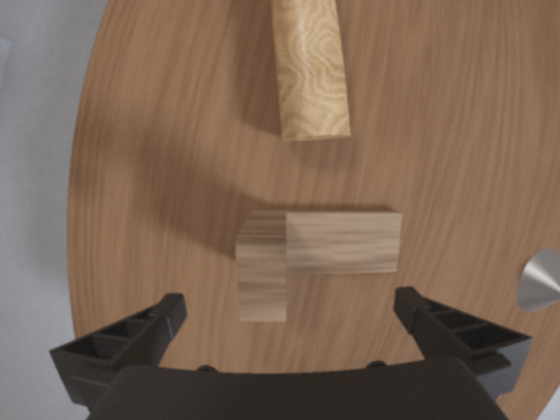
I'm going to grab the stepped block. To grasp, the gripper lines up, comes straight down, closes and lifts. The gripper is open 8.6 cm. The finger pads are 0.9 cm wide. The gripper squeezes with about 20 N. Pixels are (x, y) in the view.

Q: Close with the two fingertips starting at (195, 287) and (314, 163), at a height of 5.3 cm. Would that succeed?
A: No.
